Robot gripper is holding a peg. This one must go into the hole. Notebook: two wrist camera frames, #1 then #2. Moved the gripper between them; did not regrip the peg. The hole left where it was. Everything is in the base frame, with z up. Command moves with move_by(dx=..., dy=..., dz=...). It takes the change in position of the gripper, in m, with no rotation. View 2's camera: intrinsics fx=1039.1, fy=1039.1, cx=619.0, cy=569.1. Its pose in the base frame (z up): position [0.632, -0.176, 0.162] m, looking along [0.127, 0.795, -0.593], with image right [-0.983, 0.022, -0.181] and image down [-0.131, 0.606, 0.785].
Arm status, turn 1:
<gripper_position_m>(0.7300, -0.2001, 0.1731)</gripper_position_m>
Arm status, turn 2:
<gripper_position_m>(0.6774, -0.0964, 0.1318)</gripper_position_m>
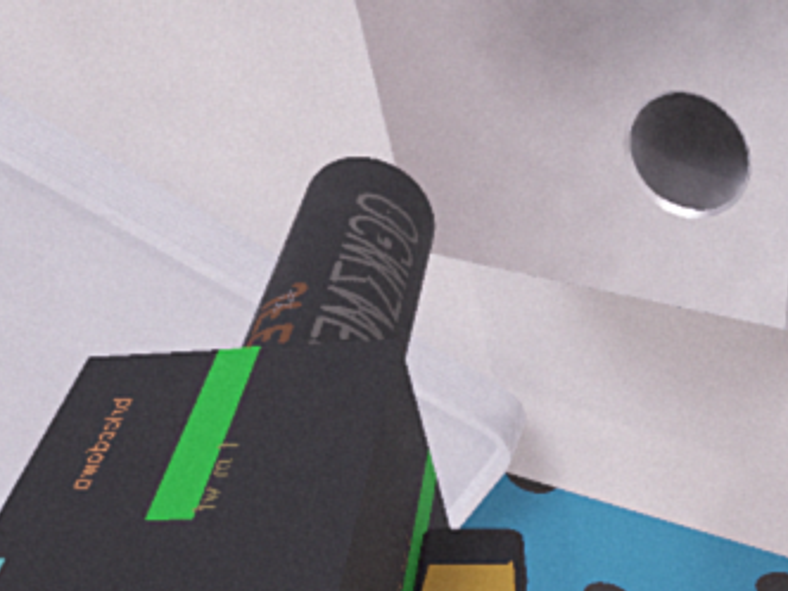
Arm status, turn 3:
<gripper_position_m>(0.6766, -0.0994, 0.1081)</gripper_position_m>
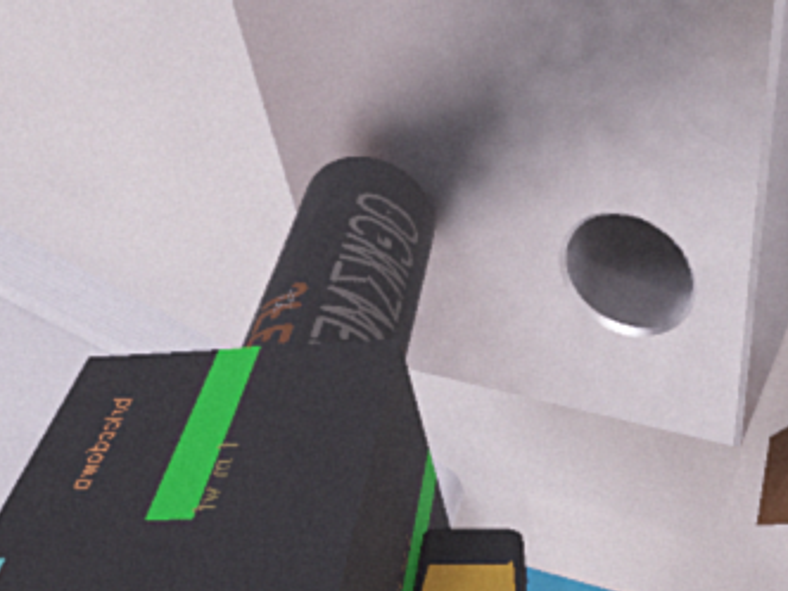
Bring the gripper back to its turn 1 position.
move_by(dx=0.0534, dy=-0.1007, dz=0.0650)

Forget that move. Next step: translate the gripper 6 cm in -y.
move_by(dx=0.0000, dy=-0.0600, dz=0.0000)
